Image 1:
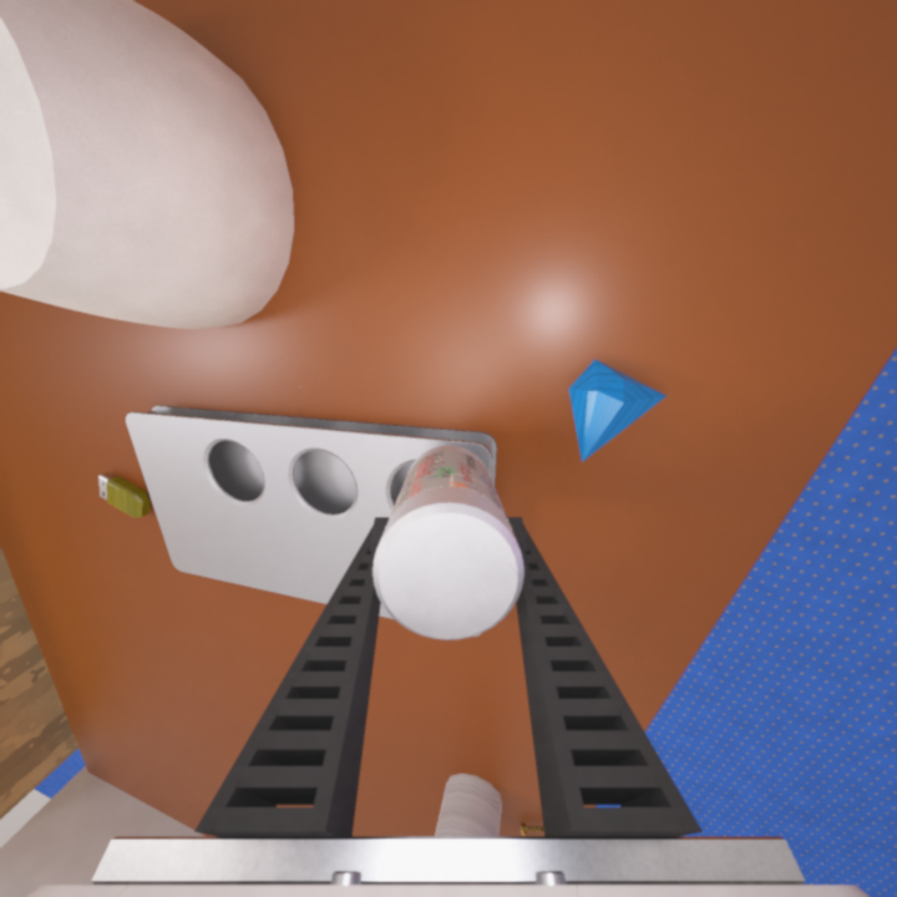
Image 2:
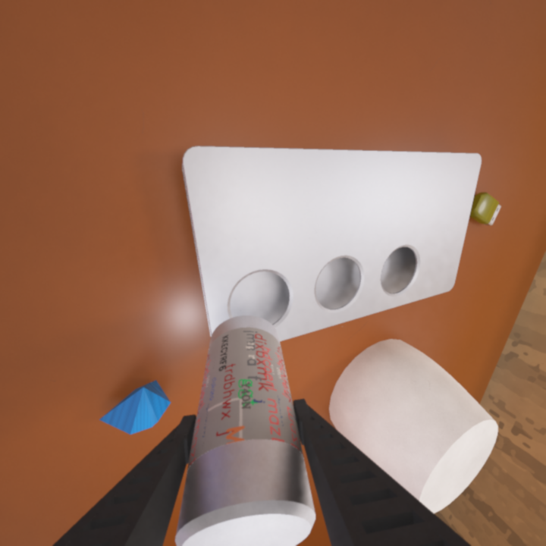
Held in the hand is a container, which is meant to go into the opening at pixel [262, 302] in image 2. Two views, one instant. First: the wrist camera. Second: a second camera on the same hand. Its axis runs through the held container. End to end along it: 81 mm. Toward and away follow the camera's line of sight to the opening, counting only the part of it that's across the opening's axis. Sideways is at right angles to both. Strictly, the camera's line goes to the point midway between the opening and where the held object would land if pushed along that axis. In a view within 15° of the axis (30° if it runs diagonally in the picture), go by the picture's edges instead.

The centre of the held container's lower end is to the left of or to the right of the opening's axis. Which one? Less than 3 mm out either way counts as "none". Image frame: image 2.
Left
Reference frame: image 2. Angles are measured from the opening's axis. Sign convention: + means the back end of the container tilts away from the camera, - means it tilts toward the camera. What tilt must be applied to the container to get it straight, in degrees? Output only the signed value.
-2
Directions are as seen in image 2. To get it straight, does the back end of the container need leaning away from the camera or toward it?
Toward the camera
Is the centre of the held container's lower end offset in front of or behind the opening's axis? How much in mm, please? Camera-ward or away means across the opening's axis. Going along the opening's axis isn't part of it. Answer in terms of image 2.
Behind, 8.0 mm
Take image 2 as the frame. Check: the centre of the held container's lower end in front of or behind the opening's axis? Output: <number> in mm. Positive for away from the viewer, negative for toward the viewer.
8.0
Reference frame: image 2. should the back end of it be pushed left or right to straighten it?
right
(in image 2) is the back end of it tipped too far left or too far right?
left
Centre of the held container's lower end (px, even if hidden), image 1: (448, 486)
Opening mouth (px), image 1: (425, 498)
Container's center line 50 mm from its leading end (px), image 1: (448, 529)
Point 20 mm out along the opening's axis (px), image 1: (412, 517)
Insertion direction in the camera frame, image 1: [0.26, -0.34, 0.90]
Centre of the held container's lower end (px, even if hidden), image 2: (245, 340)
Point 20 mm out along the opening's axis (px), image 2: (273, 316)
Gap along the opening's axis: 13.0 mm
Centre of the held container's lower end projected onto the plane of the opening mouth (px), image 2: (240, 329)
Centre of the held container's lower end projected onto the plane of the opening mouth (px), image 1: (455, 475)
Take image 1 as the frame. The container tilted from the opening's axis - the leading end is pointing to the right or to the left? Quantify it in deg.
Left, 9°
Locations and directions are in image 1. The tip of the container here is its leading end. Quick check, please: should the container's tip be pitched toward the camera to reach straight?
Yes
